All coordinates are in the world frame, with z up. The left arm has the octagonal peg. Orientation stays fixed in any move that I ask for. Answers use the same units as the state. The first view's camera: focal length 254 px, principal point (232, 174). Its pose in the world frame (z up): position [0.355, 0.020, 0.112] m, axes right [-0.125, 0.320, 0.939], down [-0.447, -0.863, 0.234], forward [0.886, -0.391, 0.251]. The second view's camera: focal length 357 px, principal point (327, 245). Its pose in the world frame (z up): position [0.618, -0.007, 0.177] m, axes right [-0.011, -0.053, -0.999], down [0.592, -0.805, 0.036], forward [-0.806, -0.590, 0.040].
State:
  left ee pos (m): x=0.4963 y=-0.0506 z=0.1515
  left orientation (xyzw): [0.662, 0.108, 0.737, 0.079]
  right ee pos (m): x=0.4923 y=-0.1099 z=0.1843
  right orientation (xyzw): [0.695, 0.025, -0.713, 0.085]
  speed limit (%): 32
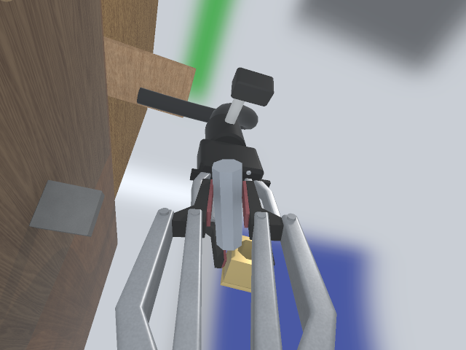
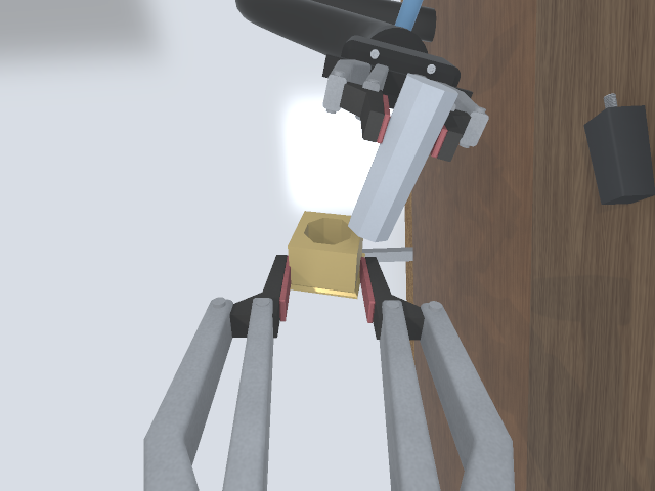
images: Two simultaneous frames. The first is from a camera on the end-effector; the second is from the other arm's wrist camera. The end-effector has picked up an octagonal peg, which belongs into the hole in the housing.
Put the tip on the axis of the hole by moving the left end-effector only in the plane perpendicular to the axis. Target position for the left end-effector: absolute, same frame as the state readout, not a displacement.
x=0.4933 y=-0.0497 z=0.1683
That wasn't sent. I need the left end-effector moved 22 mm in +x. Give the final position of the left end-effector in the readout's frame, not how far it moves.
x=0.5183 y=-0.0506 z=0.1515
